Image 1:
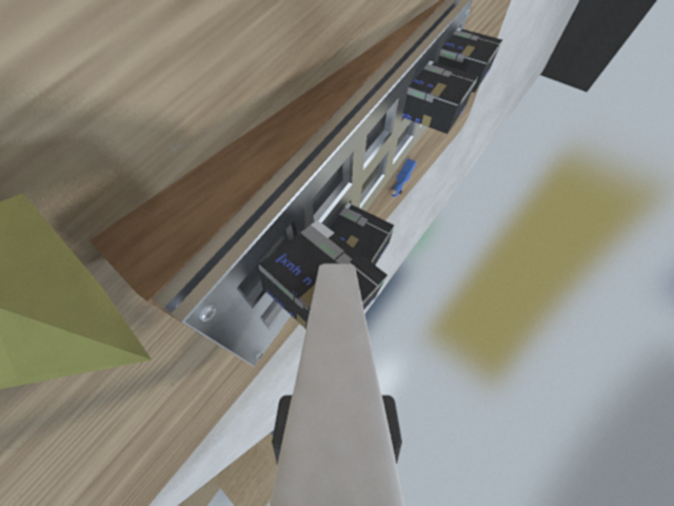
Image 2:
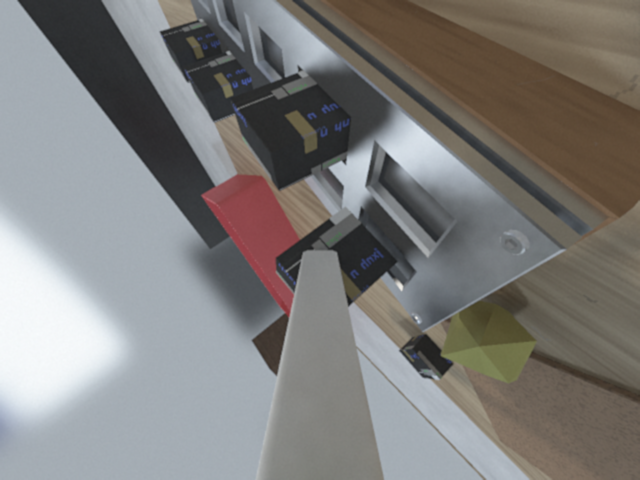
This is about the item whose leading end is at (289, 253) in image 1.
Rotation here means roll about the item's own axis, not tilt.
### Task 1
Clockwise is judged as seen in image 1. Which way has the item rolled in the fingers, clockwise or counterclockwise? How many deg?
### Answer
Clockwise, 9.8 deg

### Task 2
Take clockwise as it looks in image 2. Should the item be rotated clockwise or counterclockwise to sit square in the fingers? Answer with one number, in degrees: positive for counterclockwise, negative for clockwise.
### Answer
9.8
